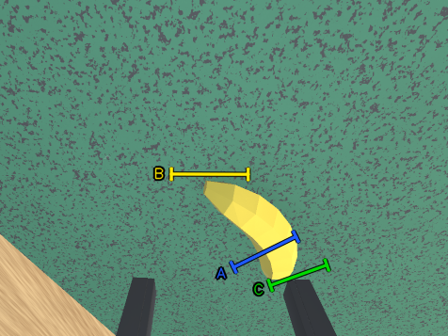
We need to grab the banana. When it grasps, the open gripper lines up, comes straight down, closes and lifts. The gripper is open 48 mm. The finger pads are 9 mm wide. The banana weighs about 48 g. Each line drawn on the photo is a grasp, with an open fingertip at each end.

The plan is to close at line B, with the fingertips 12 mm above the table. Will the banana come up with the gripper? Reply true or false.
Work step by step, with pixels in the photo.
Open fingertips: (171, 174) and (248, 174)
Way in: clear.
Between the pads: nothing. They close 5 mm to the side of it.
Answer: false
